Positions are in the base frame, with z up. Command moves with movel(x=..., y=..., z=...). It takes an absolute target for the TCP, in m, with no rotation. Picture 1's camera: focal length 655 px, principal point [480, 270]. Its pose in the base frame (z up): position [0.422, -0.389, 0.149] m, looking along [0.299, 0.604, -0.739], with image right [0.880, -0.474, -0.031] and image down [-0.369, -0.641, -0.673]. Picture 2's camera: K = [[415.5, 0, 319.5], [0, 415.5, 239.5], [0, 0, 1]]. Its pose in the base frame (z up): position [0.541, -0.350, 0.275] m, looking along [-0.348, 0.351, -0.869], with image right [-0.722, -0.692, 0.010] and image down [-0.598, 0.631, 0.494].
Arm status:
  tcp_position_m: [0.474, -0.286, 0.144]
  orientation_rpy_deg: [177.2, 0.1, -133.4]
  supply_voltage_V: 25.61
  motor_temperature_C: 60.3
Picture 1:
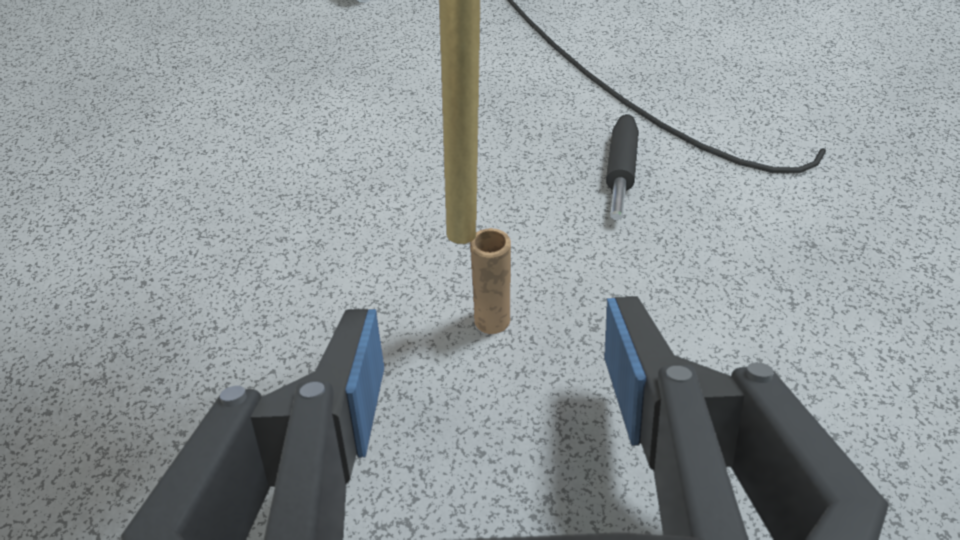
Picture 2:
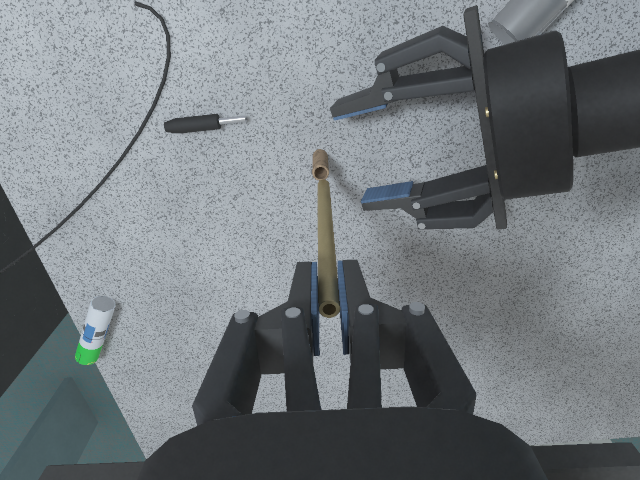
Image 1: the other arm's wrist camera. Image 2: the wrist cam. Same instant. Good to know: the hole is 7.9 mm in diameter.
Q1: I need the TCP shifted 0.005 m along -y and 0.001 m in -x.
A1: movel(x=0.473, y=-0.291, z=0.144)
